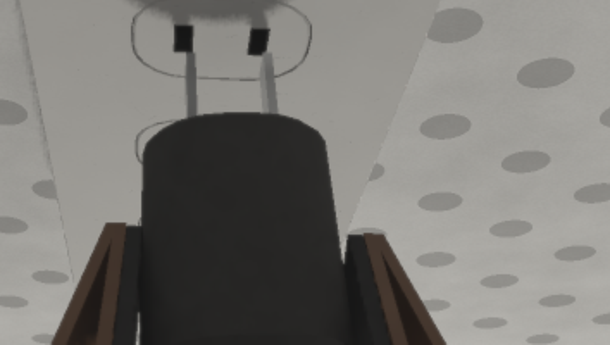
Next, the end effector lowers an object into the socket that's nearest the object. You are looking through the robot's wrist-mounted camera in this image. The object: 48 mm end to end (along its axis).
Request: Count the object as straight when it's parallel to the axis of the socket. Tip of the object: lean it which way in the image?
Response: Right
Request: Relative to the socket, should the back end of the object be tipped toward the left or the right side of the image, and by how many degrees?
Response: Toward the left side, 3 degrees
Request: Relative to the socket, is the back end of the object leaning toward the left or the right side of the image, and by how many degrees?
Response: Toward the right side, 3 degrees
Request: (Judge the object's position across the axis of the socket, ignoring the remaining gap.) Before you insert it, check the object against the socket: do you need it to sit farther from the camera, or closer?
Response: Closer
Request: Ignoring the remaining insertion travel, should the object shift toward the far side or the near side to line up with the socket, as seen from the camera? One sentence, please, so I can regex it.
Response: It should shift toward the near side.
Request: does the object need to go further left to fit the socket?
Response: yes
